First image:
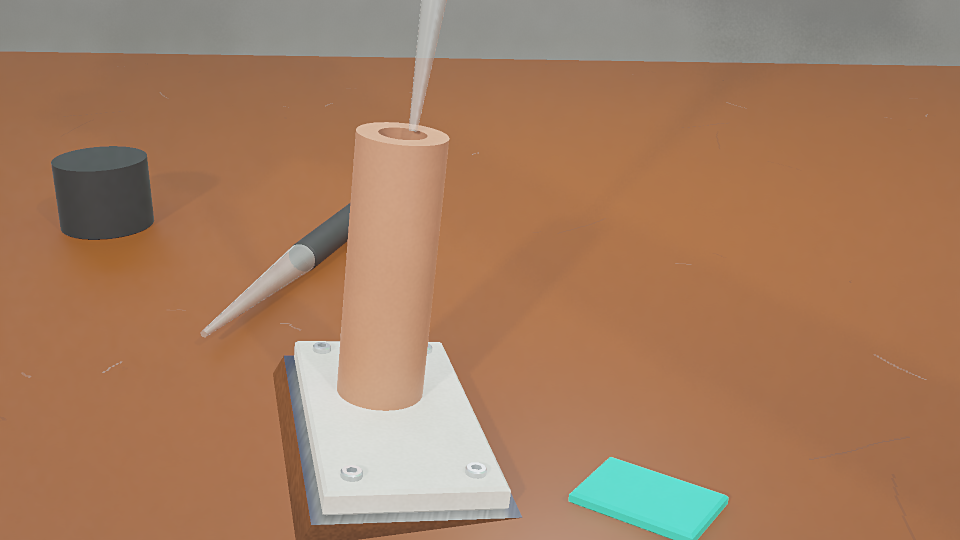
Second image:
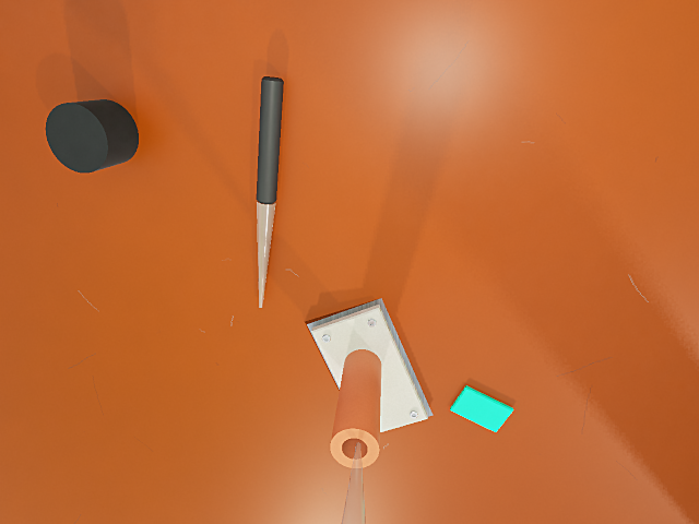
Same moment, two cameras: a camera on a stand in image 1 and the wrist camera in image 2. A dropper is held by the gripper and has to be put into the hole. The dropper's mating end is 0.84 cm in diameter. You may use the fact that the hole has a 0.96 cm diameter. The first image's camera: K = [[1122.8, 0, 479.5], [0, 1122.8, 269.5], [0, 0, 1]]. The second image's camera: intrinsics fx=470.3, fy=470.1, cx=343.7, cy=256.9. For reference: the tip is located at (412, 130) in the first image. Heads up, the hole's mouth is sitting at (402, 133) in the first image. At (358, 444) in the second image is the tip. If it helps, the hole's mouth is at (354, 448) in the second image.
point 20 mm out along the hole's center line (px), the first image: (412, 30)
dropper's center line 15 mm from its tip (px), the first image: (425, 53)
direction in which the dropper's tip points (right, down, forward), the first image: [-0.17, 0.97, 0.16]
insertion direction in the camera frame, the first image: [-0.11, 0.93, 0.34]
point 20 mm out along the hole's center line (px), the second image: (350, 492)
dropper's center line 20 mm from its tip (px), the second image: (356, 477)
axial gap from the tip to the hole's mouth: 0 mm
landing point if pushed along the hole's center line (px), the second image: (358, 443)
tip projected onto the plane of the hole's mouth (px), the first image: (412, 132)
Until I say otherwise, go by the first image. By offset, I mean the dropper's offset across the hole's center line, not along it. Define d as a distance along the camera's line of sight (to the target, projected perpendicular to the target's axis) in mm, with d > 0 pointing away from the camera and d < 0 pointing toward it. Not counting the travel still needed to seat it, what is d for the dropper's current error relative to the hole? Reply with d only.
2
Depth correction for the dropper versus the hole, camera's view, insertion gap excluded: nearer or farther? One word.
nearer
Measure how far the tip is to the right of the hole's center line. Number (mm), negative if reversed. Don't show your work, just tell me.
+2
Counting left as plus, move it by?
2 mm
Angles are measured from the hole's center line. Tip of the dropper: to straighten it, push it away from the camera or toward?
Away
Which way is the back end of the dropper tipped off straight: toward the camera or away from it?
The back end is tipped away from the camera.
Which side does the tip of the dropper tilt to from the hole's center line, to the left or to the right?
left
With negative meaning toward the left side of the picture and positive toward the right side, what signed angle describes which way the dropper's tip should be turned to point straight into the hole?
+4°
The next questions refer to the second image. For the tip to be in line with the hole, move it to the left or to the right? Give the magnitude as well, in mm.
left, 1 mm
